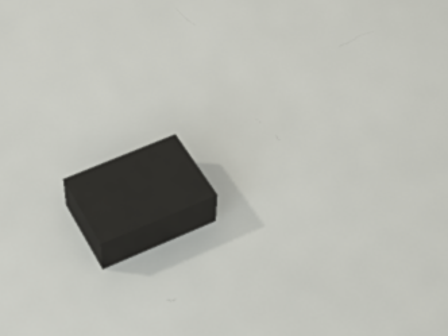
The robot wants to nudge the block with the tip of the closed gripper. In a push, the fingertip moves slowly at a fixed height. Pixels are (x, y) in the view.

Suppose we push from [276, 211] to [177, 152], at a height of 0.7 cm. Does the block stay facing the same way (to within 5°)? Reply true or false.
false

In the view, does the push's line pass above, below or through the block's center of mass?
Above it

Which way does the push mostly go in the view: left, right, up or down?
left
